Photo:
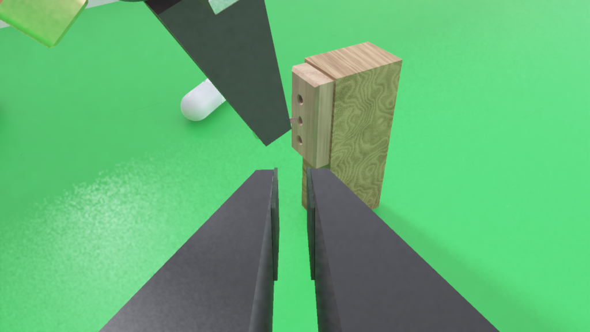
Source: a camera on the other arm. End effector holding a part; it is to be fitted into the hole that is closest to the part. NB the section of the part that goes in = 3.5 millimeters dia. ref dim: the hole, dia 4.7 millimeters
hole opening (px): (299, 120)
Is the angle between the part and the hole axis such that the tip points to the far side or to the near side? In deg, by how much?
Unclear from this view: somewhere between 13° to the near side and 31° to the far side. A closer look or another angle would help.
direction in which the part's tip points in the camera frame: [0.82, -0.33, 0.46]
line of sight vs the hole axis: 62°
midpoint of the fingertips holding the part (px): (273, 132)
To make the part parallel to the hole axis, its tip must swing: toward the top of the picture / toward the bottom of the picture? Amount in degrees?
Hard to tell from this view: probably between 20° up and 9° down. A closer look or another angle would help.
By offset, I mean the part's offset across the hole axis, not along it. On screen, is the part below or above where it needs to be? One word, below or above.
above
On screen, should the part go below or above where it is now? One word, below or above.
below
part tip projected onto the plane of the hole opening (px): (300, 117)
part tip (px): (298, 118)
